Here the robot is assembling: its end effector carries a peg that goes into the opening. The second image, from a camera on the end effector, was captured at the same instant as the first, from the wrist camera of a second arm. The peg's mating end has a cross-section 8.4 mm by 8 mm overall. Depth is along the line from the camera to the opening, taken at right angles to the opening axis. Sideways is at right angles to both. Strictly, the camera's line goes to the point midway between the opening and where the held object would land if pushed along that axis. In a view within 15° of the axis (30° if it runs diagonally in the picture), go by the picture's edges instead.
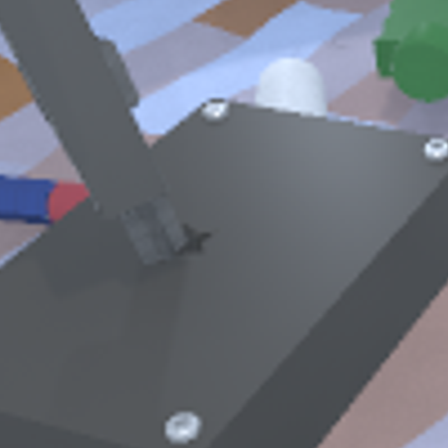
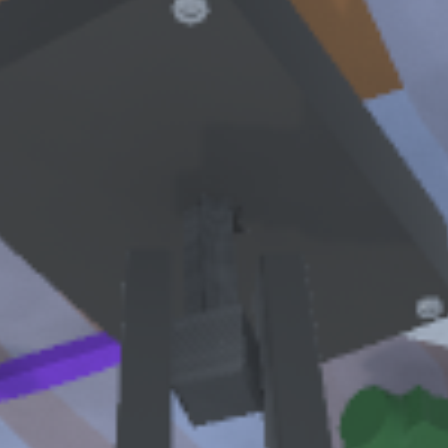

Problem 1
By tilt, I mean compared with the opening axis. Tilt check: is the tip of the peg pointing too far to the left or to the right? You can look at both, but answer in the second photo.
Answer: left
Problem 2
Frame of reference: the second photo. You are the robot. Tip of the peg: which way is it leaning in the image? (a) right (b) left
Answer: b
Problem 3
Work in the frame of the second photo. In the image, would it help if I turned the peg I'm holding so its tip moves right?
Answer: Yes
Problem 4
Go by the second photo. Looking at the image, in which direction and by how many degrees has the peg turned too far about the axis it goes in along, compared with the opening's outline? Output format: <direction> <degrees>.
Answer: clockwise 14.3
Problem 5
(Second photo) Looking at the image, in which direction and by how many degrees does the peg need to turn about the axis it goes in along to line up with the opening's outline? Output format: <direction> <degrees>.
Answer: counterclockwise 14.3
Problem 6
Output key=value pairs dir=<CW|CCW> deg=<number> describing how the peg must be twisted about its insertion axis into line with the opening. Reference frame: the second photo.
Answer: dir=CCW deg=14.3
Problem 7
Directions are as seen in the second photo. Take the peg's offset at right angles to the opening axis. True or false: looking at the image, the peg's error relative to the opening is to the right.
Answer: False
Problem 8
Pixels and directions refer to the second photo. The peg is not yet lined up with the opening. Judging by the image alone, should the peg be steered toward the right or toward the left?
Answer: Toward the right
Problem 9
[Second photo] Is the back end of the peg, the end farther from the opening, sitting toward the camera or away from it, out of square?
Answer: Toward the camera
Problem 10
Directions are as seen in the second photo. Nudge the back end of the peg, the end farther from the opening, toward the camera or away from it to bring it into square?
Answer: Away from it
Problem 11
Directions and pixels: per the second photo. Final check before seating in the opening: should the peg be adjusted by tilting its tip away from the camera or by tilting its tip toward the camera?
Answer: It should be adjusted by tilting its tip 8.5° toward the camera.
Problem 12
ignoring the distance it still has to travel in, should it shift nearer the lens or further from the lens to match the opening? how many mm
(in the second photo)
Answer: further from the lens, 4.1 mm
